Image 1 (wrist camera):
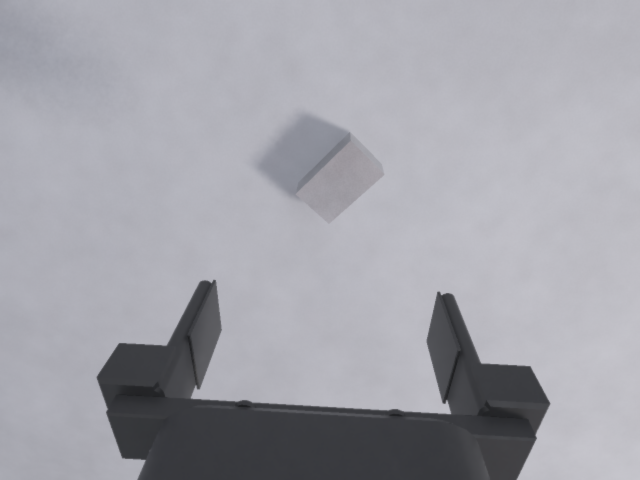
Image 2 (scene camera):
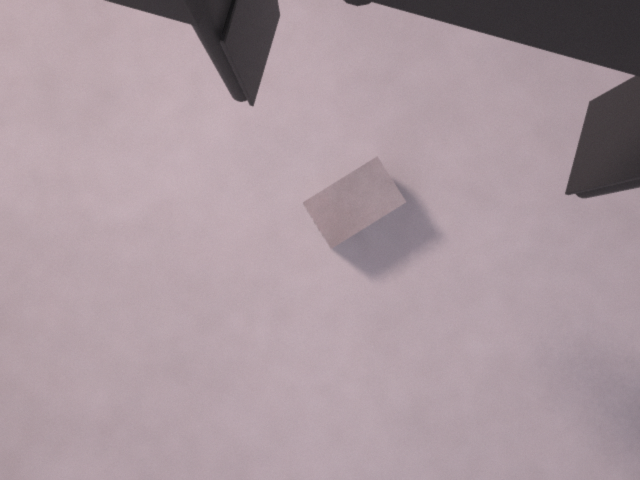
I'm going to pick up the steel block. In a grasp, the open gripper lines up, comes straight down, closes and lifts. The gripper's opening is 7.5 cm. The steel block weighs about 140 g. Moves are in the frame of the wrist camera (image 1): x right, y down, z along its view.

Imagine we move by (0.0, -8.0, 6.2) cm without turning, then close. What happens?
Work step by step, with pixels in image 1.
Open fingertips: (250, 128) and (397, 134)
Their height above the table: 1.0 cm
Way in: clear.
The fingers overlap it by 0.7 cm from their tips.
They only catch its edge, so the first finger pushes it aside.
Answer: A finger catches its edge, and pushes it aside.

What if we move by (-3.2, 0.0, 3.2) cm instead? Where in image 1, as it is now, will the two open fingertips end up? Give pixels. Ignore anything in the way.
(163, 293) and (335, 302)

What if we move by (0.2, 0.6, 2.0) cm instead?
(235, 311) and (421, 321)

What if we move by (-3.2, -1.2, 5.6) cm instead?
(183, 262) and (334, 270)

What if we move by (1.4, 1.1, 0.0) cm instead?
(260, 337) and (472, 349)
